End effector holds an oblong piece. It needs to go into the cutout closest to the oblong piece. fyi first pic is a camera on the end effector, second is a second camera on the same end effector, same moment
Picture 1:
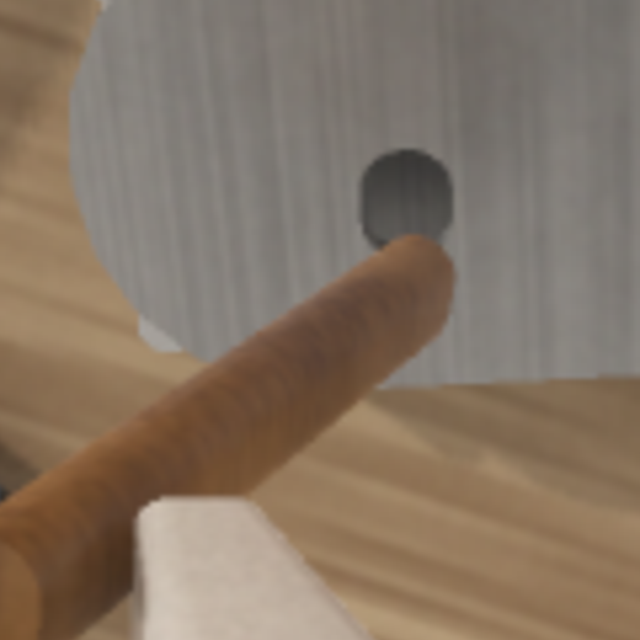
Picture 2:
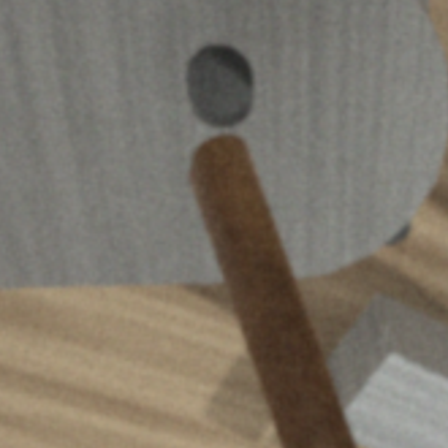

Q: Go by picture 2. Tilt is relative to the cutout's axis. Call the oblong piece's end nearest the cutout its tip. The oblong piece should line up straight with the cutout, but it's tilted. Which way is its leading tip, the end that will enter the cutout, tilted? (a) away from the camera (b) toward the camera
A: b
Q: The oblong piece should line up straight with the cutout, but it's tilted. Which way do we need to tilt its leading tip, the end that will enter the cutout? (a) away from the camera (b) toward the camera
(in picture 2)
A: a
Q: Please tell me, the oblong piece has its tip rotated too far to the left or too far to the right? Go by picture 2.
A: Too far to the left.
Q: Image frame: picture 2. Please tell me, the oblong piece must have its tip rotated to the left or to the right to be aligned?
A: To the right.
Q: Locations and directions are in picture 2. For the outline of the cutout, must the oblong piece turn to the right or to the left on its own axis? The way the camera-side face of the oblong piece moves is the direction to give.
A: Left
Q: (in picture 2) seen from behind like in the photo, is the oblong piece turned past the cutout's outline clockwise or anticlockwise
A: clockwise
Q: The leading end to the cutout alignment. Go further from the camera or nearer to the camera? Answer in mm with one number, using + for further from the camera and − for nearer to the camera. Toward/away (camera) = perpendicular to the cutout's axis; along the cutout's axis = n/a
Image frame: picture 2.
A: 0.2
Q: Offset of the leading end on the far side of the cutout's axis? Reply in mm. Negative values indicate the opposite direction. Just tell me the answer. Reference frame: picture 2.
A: -0.2
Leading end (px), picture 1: (411, 291)
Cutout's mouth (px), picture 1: (406, 206)
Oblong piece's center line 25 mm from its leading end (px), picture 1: (300, 375)
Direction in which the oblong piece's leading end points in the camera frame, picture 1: [0.43, -0.35, 0.83]
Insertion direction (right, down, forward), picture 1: [0.19, -0.60, 0.78]
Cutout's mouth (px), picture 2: (220, 87)
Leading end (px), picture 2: (218, 165)
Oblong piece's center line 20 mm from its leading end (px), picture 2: (277, 331)
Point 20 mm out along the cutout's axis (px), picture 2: (233, 203)
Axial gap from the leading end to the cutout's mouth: 13.9 mm
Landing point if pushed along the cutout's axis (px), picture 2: (210, 86)
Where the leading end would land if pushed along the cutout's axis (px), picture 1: (420, 207)
